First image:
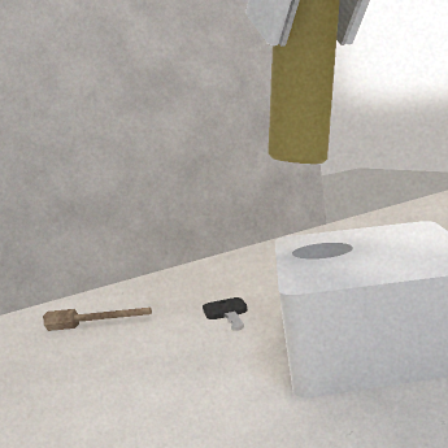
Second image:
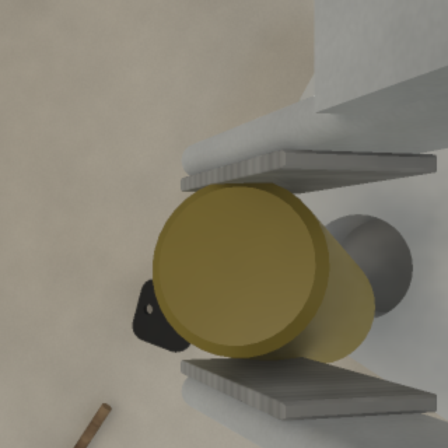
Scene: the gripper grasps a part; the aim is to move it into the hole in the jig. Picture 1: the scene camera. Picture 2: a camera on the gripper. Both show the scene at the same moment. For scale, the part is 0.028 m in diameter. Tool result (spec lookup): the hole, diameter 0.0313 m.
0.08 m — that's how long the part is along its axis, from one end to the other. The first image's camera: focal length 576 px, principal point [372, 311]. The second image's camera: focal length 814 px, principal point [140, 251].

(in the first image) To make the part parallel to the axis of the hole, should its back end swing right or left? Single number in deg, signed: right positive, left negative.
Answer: -10
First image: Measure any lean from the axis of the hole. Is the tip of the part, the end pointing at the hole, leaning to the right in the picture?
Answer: No
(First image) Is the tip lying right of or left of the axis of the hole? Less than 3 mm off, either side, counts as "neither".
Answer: Left
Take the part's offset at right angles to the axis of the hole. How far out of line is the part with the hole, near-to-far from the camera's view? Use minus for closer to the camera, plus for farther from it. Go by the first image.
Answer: -5.0 mm
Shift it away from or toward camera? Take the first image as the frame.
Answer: Away
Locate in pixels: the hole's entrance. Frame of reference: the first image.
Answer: [322, 250]
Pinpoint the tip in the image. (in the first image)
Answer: [297, 160]
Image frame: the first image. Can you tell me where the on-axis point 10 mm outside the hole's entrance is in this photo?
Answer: [320, 231]
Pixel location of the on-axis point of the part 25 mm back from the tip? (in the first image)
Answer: [301, 104]
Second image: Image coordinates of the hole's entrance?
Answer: [357, 267]
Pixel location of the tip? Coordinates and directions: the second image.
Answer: [315, 306]
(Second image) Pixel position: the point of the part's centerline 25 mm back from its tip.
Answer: [297, 297]
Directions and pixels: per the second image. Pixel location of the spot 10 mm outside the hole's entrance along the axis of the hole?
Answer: [349, 268]
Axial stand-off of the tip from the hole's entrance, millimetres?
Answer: 46.2 mm
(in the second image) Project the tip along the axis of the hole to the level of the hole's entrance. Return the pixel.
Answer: [357, 297]
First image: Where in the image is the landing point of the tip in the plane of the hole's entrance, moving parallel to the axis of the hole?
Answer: [308, 254]
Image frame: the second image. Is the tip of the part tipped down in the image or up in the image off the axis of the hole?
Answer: Down
